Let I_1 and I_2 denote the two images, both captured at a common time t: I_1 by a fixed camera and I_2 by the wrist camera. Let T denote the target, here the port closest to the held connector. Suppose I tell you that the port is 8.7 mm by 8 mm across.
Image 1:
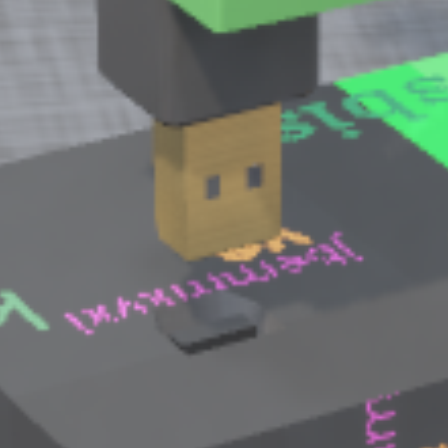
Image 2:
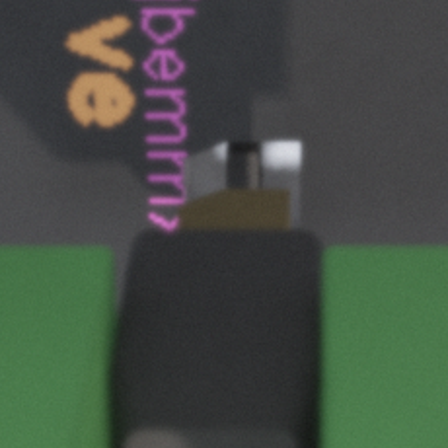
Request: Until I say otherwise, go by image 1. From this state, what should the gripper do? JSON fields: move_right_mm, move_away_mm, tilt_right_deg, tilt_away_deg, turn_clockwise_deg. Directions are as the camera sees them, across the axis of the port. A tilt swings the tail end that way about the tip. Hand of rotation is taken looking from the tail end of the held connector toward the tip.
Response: {"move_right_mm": 0.0, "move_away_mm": -0.2, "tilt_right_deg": 0, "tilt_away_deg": 0, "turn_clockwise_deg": 0}
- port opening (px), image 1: (212, 320)
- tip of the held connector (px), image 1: (210, 232)
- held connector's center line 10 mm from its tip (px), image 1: (208, 109)
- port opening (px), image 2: (242, 200)
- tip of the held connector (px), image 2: (235, 242)
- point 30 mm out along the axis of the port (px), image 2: (225, 406)
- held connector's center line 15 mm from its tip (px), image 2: (227, 345)
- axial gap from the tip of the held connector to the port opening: 7.3 mm
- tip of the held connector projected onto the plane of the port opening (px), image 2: (239, 199)
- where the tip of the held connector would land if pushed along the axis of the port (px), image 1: (211, 318)
